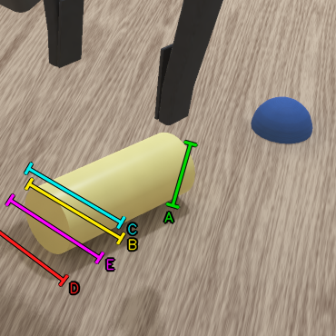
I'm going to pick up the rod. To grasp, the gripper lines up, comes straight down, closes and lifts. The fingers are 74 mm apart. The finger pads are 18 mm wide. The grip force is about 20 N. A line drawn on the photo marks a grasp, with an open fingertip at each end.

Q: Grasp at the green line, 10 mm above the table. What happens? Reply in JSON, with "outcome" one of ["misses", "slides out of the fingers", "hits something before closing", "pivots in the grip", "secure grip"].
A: {"outcome": "hits something before closing"}
